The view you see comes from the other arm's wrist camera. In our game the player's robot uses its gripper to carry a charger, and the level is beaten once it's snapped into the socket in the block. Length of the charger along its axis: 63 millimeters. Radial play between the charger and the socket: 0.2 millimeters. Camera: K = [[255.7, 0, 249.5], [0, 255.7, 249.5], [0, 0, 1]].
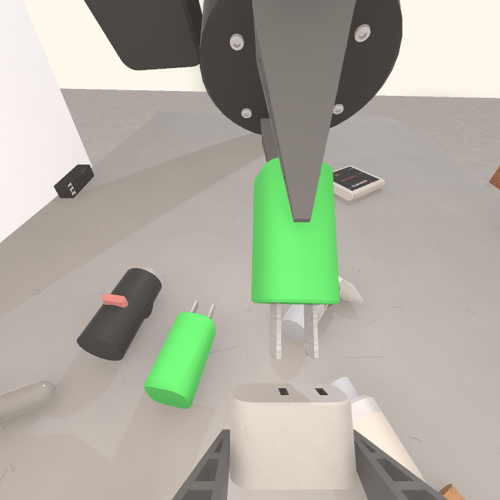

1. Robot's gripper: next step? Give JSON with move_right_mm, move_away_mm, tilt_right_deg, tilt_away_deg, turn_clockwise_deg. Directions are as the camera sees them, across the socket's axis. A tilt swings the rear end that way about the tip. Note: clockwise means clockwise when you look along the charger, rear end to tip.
{"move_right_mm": 2.4, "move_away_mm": 7.6, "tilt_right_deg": -1, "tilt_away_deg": 0, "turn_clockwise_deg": 16}

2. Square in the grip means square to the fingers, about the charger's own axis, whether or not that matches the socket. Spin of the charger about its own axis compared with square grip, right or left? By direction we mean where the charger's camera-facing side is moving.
right

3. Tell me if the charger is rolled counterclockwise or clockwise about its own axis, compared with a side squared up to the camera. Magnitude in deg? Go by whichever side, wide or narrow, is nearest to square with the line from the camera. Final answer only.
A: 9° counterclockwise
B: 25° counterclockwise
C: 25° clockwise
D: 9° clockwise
B
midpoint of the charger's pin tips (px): (293, 357)
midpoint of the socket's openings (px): (302, 391)
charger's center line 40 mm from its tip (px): (292, 236)
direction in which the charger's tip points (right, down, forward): [-0.02, 0.97, -0.23]
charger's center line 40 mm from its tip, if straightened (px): (289, 236)
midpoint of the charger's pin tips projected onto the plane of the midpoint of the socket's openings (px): (295, 398)
